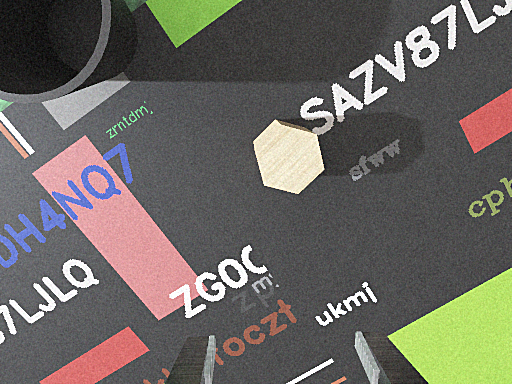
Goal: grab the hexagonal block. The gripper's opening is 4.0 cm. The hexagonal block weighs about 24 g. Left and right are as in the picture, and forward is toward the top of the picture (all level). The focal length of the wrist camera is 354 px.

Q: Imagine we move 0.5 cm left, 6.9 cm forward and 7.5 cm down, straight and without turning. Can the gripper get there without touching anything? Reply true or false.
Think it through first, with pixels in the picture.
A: Path of the gripper's tip: (285, 340) to (260, 91)
Height above the table: 14.3 cm to 6.8 cm
Nothing is in the way.
Answer: true

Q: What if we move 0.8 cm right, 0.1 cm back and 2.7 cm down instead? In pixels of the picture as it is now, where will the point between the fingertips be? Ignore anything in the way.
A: (300, 293)

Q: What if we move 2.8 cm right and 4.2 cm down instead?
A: (343, 269)

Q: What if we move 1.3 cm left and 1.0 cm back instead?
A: (239, 369)

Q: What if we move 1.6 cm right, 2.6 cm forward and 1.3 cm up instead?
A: (361, 282)

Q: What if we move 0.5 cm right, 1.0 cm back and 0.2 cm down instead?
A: (301, 362)

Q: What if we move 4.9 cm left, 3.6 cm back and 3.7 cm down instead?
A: (154, 355)

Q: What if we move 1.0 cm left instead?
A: (251, 341)
